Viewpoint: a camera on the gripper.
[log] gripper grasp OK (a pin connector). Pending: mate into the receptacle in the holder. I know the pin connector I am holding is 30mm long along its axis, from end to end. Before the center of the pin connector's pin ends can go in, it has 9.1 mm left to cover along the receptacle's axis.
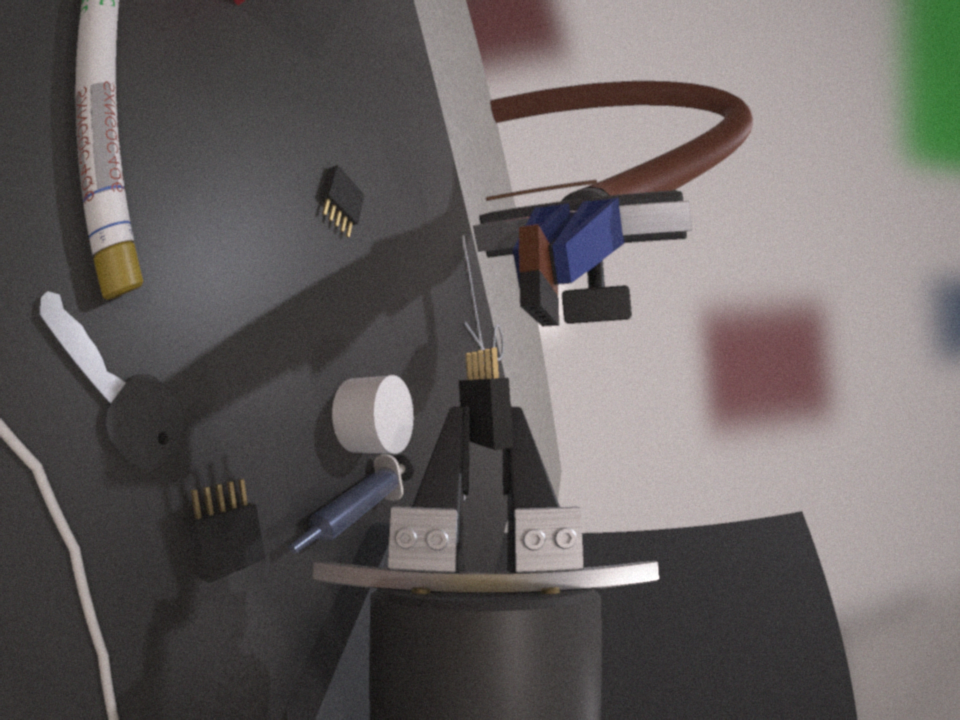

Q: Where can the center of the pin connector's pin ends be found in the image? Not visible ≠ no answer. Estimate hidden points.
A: [479, 350]
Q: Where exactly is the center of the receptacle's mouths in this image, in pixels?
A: [541, 316]
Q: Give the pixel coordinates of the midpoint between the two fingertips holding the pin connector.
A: [485, 409]
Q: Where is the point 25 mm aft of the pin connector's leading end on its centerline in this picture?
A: [484, 428]
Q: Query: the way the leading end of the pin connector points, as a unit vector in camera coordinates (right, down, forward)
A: [-0.07, -1.00, 0.04]
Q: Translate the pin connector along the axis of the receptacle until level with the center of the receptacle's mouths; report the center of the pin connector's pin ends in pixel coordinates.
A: [480, 322]
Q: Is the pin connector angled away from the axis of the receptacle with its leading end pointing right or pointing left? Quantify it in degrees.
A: Left, 4°
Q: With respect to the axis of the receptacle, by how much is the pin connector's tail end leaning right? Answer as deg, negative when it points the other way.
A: 4
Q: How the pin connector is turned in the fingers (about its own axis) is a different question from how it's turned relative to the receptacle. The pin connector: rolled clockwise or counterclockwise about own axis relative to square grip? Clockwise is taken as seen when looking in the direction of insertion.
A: Clockwise
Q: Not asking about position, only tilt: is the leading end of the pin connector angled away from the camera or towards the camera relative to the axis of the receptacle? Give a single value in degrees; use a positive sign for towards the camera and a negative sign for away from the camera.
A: 6
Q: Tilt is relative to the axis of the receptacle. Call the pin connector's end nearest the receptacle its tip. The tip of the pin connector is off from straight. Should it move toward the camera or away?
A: away
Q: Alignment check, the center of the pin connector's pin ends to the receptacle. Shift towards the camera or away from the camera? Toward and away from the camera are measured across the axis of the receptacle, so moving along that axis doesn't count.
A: Towards
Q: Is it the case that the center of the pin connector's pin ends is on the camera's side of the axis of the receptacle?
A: No
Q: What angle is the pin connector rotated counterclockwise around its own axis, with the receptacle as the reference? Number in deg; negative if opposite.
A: -45
